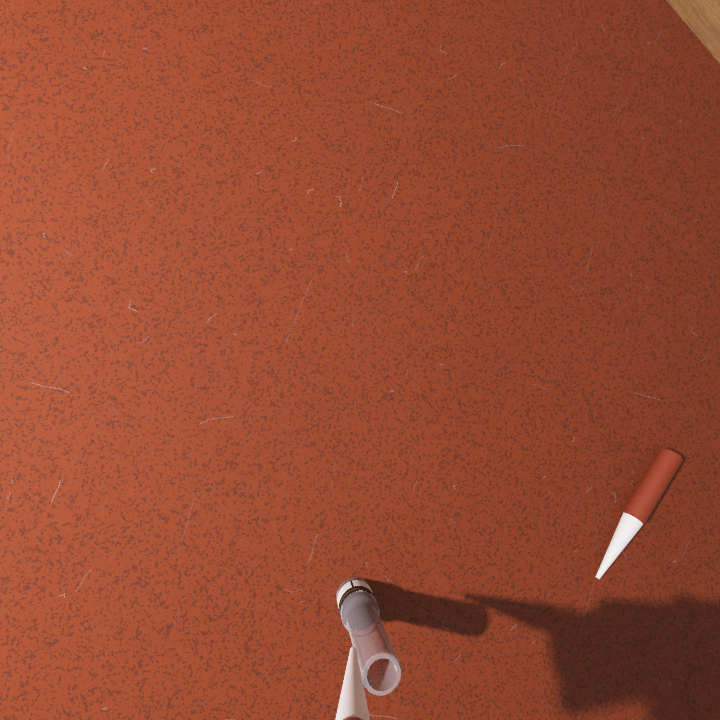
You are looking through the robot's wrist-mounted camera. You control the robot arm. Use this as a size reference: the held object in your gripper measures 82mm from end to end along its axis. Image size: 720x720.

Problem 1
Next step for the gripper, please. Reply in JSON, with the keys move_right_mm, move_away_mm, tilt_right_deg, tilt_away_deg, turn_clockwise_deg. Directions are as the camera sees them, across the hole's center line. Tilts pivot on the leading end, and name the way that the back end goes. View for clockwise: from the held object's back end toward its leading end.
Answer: {"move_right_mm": 6.9, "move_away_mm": 16.2, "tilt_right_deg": 9, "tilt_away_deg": 1, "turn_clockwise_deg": 0}
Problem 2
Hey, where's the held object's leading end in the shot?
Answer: [353, 649]
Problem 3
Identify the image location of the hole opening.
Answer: [382, 674]
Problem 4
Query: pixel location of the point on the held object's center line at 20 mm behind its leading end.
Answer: [352, 690]
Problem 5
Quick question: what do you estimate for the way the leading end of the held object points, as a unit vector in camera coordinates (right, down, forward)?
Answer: [-0.01, 0.06, 1.00]
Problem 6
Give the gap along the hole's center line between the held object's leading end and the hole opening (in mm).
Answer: 7.3
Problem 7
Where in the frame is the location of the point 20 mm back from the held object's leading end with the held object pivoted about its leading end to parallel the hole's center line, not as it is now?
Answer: [363, 687]
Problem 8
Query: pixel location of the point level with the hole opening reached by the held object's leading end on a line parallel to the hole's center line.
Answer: [350, 638]
